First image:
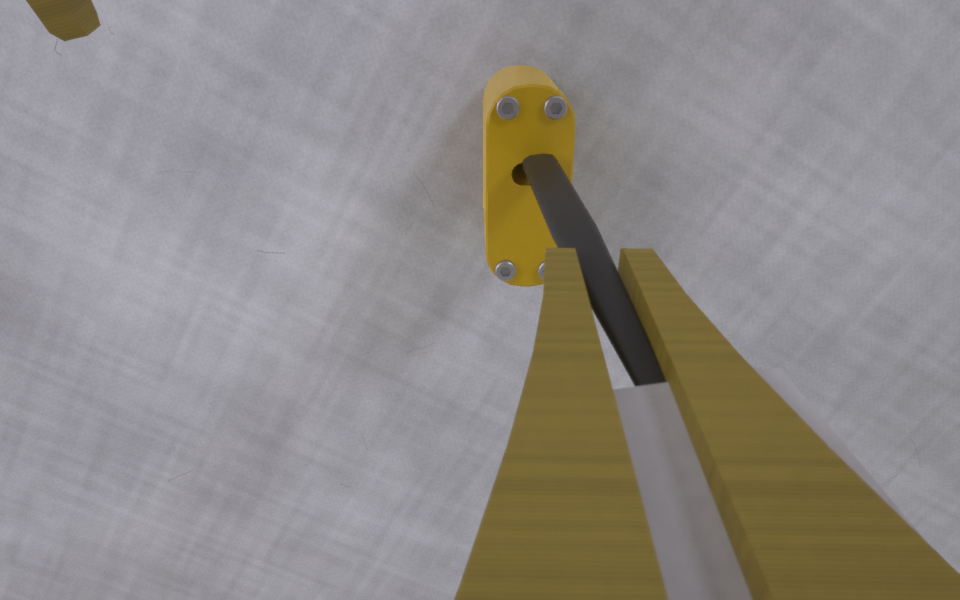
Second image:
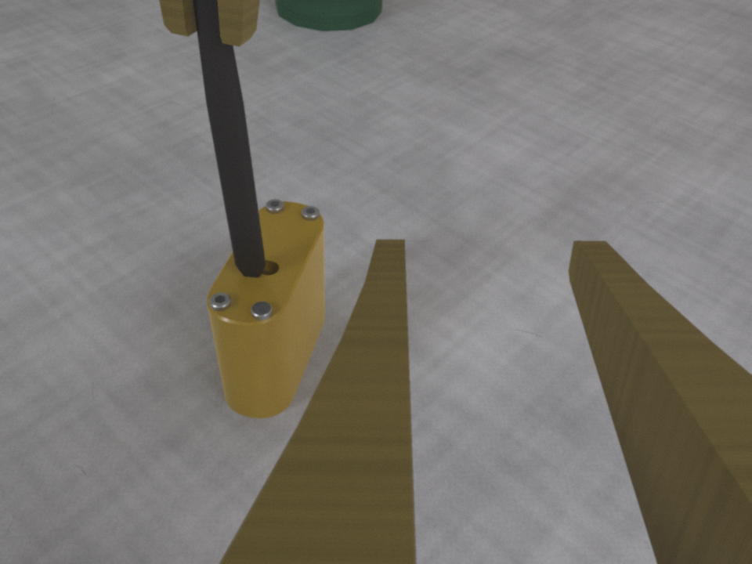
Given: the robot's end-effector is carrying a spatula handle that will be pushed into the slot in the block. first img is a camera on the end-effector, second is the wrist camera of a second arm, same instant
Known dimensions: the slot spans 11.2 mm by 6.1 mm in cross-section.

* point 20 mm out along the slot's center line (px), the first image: (539, 195)
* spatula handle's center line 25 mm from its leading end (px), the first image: (551, 187)
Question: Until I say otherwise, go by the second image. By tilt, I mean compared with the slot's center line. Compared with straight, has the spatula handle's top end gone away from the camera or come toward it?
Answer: Away
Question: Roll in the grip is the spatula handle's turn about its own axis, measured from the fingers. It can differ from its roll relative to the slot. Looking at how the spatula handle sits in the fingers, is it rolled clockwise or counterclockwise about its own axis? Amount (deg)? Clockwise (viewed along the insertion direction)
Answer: 7° counterclockwise
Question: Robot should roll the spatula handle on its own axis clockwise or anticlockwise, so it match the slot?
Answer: clockwise
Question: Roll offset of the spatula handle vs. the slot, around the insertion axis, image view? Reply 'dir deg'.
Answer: ccw 7
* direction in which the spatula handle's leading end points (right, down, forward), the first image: [-0.06, -0.44, 0.89]
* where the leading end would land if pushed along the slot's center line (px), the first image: (537, 158)
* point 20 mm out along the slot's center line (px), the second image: (255, 213)
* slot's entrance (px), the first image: (532, 174)
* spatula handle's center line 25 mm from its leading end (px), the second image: (240, 203)
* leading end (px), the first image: (537, 158)
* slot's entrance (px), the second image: (260, 266)
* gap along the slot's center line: 0 mm
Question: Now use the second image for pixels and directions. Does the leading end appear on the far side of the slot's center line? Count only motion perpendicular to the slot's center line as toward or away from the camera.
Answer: no
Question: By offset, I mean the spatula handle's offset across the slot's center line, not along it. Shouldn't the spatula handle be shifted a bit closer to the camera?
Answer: No
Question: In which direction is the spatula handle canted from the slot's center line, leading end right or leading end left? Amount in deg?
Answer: 2° right
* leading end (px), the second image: (252, 274)
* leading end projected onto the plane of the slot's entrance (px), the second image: (252, 275)
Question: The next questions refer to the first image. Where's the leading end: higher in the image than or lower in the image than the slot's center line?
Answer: higher
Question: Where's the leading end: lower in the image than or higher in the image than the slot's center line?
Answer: higher
